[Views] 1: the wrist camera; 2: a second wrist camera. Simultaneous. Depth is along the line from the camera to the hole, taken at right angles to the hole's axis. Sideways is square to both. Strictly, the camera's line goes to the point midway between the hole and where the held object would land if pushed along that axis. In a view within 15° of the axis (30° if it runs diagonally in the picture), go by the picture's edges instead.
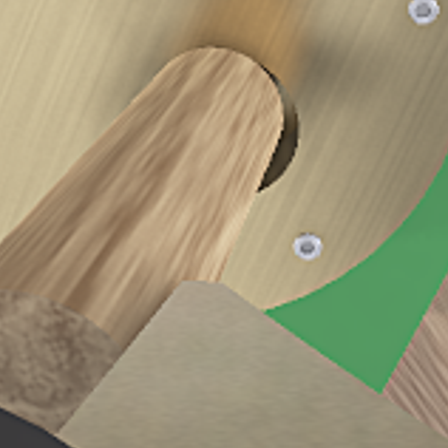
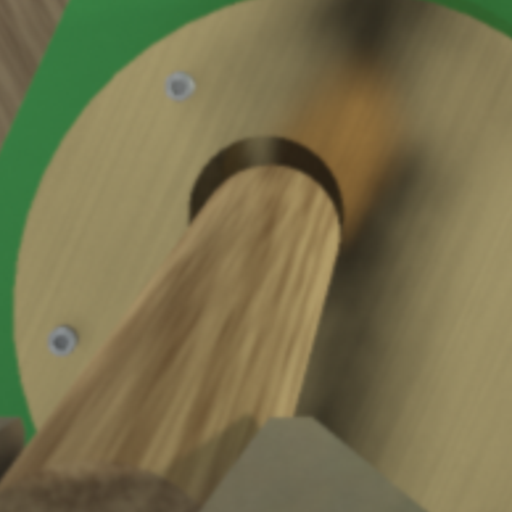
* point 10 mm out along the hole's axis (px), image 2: [253, 233]
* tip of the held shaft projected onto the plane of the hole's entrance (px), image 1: [216, 110]
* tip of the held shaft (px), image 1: [215, 113]
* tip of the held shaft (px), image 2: [269, 234]
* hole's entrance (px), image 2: [266, 213]
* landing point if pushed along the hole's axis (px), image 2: [271, 231]
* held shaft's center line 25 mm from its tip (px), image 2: [241, 292]
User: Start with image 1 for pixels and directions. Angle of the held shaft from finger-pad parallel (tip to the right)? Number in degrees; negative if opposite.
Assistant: +2
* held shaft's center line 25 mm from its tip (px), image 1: [182, 164]
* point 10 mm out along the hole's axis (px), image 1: [213, 147]
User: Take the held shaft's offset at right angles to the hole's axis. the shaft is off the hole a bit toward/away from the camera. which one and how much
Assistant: toward, 2 mm
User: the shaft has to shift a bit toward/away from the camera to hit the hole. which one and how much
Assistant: away, 2 mm
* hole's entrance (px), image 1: [222, 127]
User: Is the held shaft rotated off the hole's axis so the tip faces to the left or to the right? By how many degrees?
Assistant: 2° right
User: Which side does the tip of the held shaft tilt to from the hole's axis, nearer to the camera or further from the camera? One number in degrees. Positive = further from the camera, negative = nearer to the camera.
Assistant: -1
